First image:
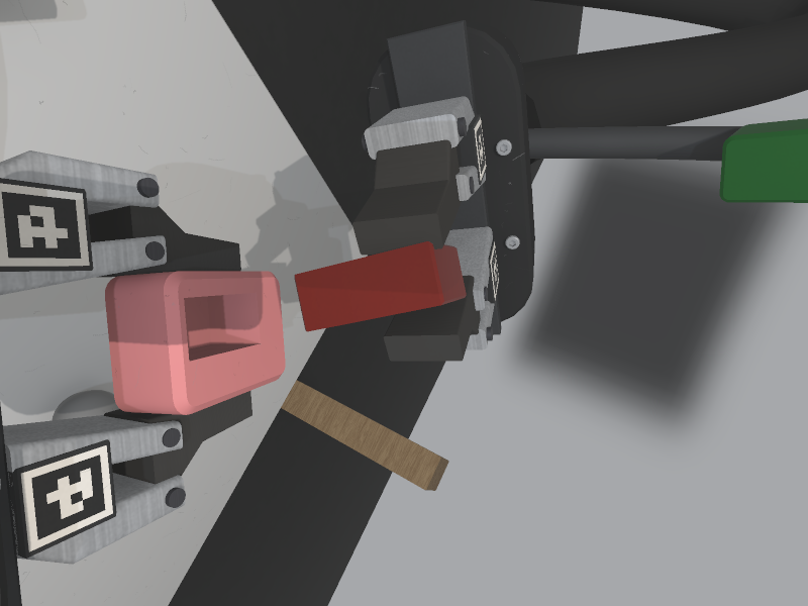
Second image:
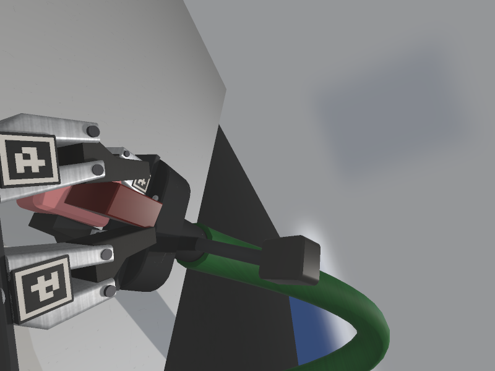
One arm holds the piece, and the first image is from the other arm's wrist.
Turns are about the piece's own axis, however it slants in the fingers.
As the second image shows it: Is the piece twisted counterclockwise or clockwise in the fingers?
clockwise

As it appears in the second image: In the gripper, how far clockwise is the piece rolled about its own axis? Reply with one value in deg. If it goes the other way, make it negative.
28
